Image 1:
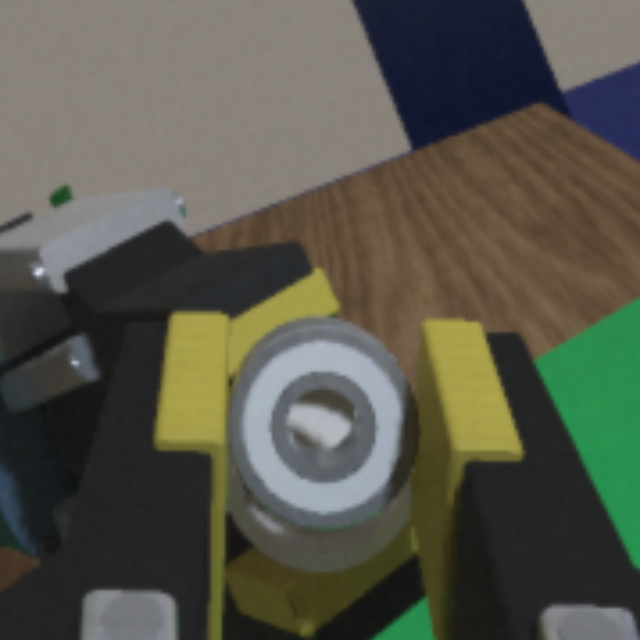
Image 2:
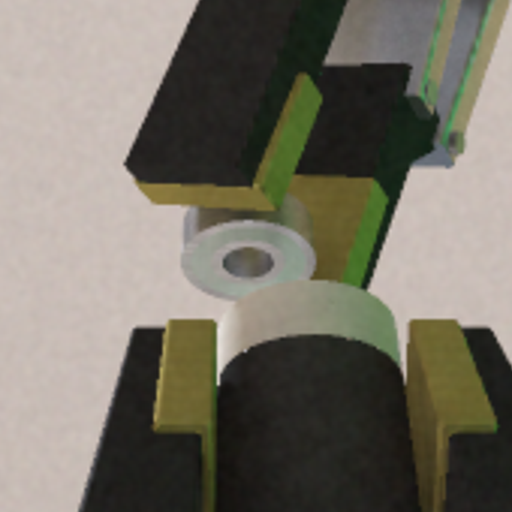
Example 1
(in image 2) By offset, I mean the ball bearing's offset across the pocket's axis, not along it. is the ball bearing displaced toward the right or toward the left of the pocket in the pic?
toward the left
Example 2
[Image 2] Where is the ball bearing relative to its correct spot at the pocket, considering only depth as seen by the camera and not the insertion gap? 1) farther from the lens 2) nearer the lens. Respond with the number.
1
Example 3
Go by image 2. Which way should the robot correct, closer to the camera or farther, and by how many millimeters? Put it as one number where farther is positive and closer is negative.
-2.7 mm
